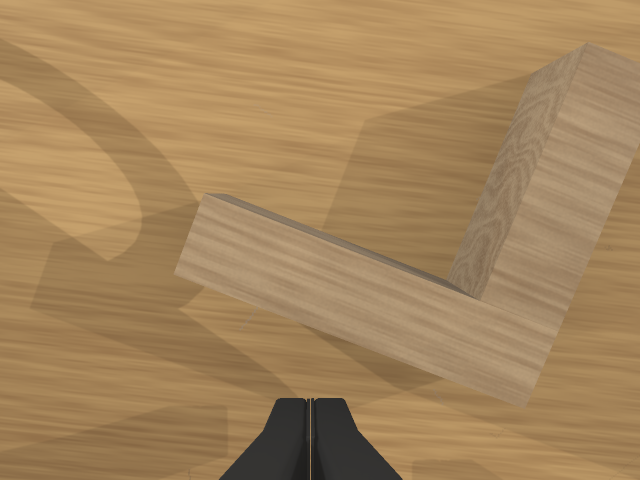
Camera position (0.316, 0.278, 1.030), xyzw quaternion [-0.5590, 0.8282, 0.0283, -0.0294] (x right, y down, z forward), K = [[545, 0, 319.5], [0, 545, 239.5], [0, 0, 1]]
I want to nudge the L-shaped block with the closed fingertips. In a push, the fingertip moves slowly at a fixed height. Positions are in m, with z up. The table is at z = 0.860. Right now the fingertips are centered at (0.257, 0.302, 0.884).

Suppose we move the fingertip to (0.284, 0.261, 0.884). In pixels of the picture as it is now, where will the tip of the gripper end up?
(415, 282)

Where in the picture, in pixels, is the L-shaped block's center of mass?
(437, 249)

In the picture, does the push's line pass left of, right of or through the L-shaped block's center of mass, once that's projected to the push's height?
Through it

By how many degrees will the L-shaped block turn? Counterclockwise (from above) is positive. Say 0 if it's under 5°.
0

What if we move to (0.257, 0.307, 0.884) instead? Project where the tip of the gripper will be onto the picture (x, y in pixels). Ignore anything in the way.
(293, 434)

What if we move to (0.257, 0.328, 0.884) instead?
(222, 462)

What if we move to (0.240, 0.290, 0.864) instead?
(364, 433)
